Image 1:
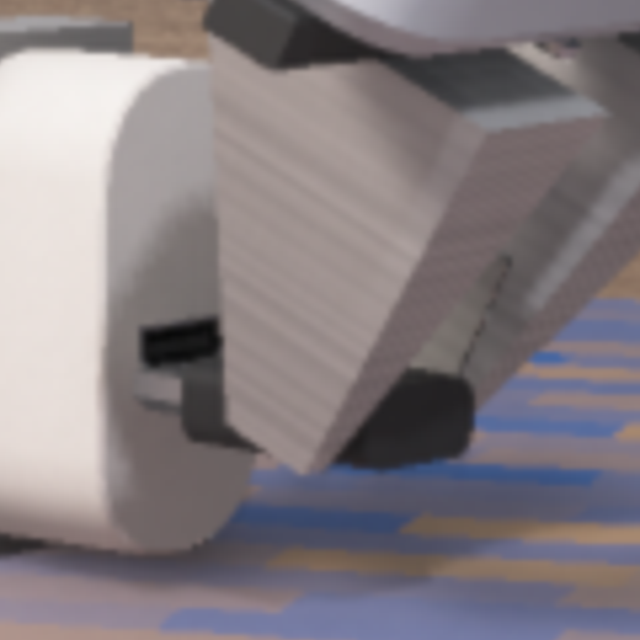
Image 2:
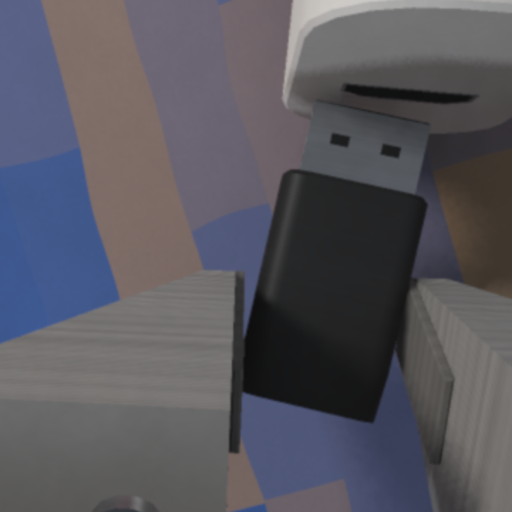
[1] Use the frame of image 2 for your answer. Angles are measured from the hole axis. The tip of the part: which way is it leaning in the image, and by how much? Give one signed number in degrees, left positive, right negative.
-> -7°
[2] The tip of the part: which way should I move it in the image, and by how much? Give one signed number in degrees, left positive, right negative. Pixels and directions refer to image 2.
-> 7°
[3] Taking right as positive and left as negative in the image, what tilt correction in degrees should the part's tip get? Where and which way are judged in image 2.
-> -7°
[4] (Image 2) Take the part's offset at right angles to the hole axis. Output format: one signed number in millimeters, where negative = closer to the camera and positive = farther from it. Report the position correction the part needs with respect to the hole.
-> -3.2
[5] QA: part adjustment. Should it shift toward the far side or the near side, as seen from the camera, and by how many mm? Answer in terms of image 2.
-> Near side, 3.2 mm
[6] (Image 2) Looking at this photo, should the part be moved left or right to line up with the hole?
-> It should be moved right.
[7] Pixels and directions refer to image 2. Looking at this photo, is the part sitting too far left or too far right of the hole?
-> It's sitting too far left.
